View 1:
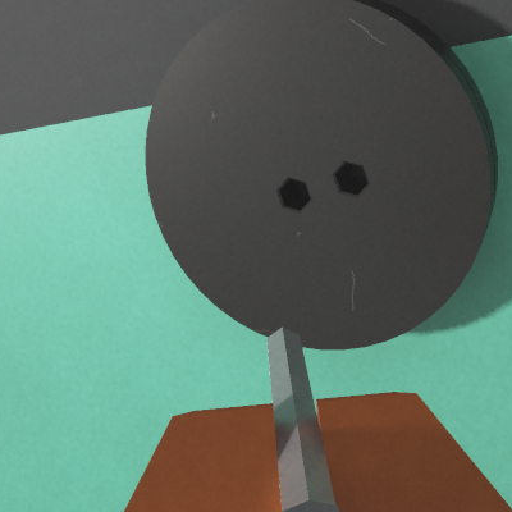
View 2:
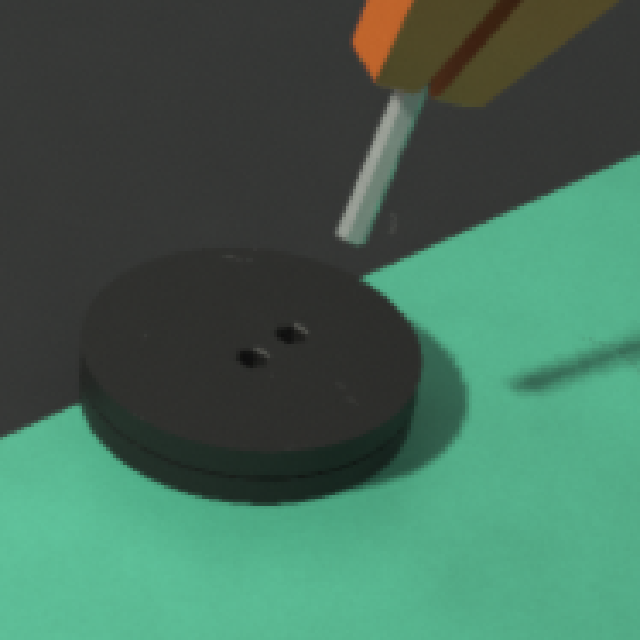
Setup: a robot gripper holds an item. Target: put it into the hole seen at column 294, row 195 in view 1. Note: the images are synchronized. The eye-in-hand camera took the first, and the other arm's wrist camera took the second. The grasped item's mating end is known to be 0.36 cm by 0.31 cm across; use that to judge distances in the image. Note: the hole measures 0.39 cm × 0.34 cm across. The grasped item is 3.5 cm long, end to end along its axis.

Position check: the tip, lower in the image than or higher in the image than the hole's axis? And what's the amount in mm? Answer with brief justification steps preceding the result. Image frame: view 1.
Tip at (283,345), hole at (294,195)
Gap along the axis ≈ 20.3 mm
Pushed straight in, it lands at (342,269)
Its miss has a component of 68.7 px down in the image
Scale that way ≈ 8.37 px/mm
Offset = 68.7 / 8.37 = 8.2 mm
Final answer: Lower, 8.2 mm
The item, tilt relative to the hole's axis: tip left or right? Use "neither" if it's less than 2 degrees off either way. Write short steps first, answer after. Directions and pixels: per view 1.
Tip at (283,345)
20 mm back along its center line: (297,439)
If it were straight, that would be at (190,466)
The difference has a component of 100.8 px right
At about 13.4 px/mm, that's 100.8 / 13.4 = 7.5 mm
Its back end leans asin(7.5 / 20) = 22° that way, so its tip points left
Final answer: Left
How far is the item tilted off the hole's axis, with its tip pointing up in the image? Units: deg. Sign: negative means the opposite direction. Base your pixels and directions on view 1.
-8
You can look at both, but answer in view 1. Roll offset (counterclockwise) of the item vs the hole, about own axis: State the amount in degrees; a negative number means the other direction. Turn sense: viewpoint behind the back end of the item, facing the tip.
-15
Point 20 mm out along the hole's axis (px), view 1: (226,251)
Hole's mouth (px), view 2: (252,357)
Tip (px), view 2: (349,240)
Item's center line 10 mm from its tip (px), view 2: (384,156)
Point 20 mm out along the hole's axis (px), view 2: (269,215)
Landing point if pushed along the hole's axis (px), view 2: (327,384)
